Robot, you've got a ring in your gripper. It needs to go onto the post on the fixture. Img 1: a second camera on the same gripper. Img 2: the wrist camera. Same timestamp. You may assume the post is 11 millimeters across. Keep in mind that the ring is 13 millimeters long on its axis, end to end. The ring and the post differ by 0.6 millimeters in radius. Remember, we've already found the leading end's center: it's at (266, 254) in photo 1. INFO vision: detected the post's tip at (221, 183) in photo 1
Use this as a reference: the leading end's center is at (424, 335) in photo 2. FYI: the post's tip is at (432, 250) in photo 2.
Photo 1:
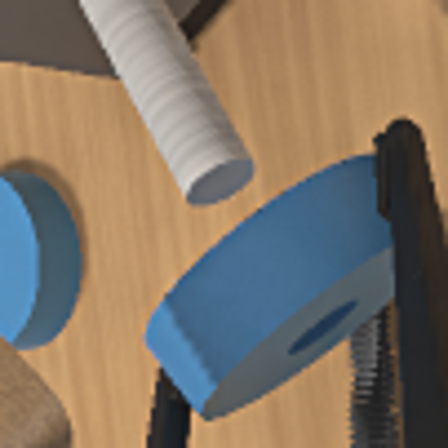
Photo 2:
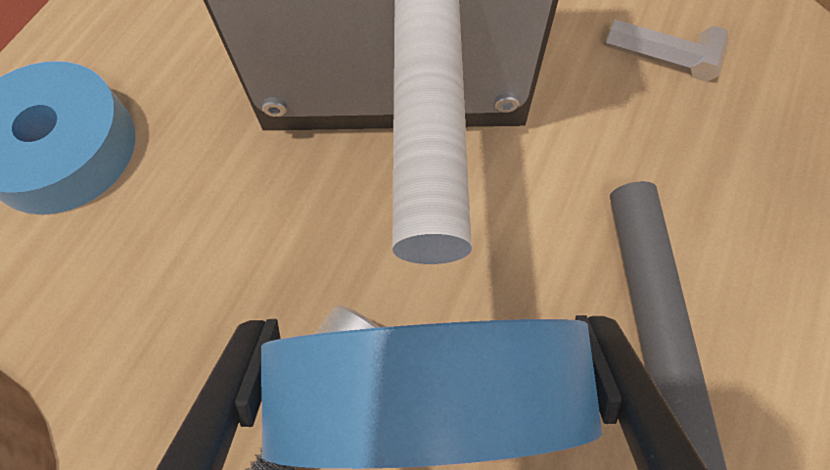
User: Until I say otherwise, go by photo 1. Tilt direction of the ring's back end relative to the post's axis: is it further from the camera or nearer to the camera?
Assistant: Further
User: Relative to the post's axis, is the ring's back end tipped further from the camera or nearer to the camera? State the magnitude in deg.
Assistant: 7 degrees further
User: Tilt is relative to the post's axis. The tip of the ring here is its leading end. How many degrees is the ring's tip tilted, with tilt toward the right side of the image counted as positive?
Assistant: -9°
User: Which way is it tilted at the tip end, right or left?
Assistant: left
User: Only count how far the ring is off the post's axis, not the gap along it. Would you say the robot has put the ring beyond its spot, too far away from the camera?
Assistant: Yes
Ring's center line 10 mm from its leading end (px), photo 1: (308, 309)
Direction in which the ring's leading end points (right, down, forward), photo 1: [-0.60, -0.79, 0.08]
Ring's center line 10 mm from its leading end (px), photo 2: (429, 412)
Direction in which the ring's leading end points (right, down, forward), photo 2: [-0.07, -0.97, 0.23]
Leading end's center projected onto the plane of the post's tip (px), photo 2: (423, 258)
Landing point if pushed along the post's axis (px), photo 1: (230, 189)
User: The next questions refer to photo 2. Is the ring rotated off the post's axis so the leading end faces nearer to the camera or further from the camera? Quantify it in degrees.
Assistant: 11 degrees nearer
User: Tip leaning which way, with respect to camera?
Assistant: Toward the camera.
